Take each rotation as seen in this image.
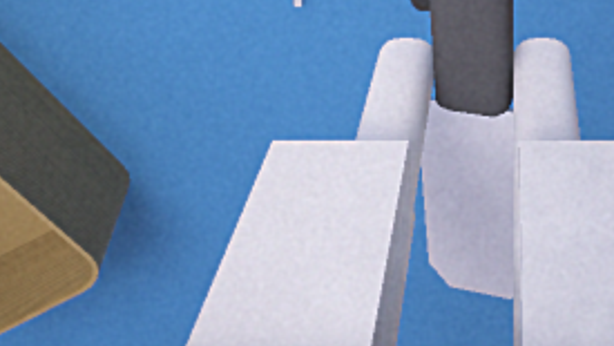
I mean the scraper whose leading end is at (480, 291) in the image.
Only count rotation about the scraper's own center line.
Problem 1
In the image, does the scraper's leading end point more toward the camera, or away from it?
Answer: away
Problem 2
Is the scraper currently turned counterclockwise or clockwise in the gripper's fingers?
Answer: clockwise
